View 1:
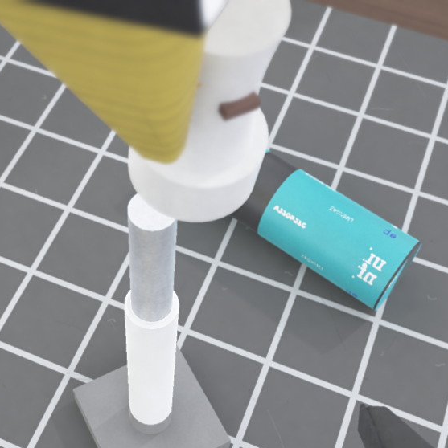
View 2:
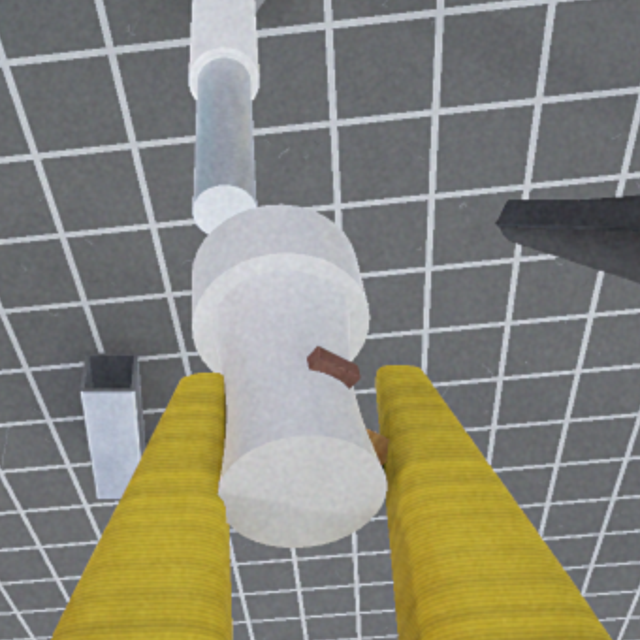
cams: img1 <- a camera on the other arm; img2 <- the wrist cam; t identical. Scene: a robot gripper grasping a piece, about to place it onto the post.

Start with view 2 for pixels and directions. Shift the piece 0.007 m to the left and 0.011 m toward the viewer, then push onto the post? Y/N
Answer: No. That move goes the wrong way. Tilt the piece's tail end 5 degrees away from the viewer, pivoting on its leading end. Move the piece 0.007 m to the left and 0.011 m away from the viewer. Then slide it straight on.

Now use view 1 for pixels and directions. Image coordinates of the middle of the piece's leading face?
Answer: (192,167)

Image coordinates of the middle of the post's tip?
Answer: (152,209)

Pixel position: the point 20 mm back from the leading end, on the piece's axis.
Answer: (208,88)

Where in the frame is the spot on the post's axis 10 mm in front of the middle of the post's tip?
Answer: (153,179)

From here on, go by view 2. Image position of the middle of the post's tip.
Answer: (225,212)

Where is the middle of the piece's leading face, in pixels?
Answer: (274,275)

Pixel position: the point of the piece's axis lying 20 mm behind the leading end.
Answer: (288,382)

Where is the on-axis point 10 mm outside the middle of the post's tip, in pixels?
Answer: (225,253)

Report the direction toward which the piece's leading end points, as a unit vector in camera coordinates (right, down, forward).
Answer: [-0.06, -0.67, 0.74]

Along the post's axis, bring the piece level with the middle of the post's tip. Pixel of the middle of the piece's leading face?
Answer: (266,151)

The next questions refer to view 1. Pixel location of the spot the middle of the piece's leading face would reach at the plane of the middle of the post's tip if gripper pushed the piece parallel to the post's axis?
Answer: (185,256)

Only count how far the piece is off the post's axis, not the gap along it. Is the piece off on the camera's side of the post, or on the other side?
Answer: the camera's side

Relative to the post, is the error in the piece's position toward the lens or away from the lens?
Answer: Toward the lens
